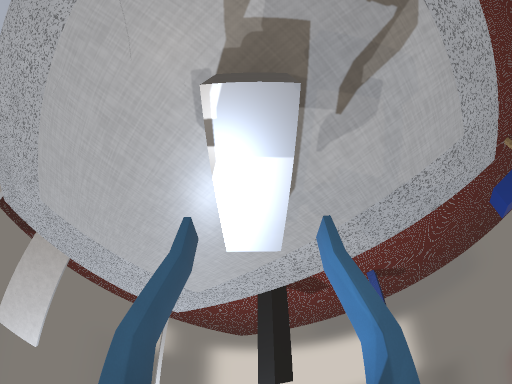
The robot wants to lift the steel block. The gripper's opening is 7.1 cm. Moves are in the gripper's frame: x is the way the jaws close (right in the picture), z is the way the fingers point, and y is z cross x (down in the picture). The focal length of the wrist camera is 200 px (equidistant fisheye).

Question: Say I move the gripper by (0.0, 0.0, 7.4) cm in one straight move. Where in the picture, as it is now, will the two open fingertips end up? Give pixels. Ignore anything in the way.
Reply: (214, 160) and (298, 159)

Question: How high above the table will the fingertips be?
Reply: -1.0 cm

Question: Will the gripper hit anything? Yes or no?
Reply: Yes
